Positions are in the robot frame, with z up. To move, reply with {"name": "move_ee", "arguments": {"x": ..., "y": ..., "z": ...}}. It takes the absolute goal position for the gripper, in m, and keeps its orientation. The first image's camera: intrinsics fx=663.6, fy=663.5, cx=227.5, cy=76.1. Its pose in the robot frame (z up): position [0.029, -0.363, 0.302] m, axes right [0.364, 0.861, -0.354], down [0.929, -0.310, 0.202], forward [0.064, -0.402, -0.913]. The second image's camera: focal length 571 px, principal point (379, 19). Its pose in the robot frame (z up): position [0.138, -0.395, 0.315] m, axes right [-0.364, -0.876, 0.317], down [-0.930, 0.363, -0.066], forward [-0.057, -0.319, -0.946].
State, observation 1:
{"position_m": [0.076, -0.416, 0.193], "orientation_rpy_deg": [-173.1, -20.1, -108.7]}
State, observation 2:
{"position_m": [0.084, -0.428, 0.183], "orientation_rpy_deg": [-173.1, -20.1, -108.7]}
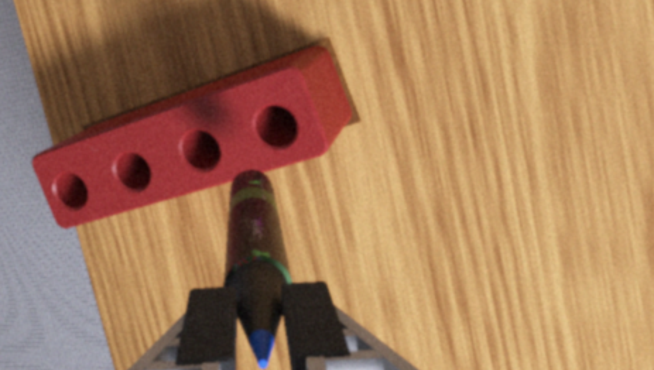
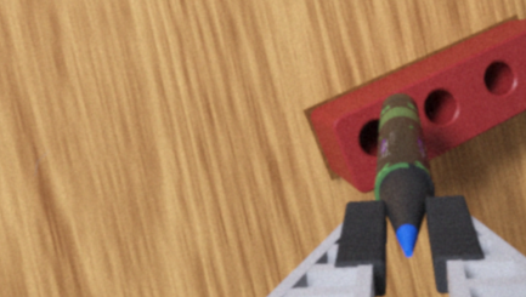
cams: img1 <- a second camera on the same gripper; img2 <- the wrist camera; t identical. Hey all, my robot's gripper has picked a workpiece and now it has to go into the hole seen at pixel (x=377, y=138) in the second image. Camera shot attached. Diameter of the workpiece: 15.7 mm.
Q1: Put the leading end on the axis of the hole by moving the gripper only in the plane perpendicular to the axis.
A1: {"name": "move_ee", "arguments": {"x": 0.070, "y": -0.423, "z": 0.183}}
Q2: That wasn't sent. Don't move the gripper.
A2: {"name": "move_ee", "arguments": {"x": 0.084, "y": -0.428, "z": 0.183}}
